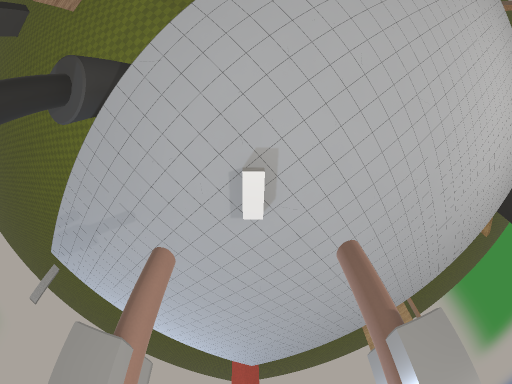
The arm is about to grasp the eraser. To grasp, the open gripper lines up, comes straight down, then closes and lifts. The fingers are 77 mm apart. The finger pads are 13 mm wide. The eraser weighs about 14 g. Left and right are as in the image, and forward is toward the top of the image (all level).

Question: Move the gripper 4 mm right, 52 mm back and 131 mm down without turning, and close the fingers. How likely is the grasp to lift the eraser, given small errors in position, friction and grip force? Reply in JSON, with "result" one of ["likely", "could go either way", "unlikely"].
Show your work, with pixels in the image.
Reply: Open fingertips: (223, 209) and (290, 207)
Their height above the table: 8 mm
Way in: clear.
The fingers overlap it by 5 mm from their tips.
Width at the pads: 23 mm
Once gripped, the pads press on it head-on.
Weight: about 14 g
Center of mass: (253, 194), 18 mm horizontally from the middle of where it's gripped
The pads can hold that.
Answer: {"result": "likely"}

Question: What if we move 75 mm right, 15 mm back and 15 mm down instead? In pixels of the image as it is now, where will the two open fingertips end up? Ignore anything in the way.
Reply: (317, 255) and (413, 239)

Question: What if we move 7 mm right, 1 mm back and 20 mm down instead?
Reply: (198, 233) and (335, 227)

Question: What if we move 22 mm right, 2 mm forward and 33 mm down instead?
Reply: (226, 215) and (349, 209)

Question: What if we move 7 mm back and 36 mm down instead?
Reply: (194, 225) and (314, 221)
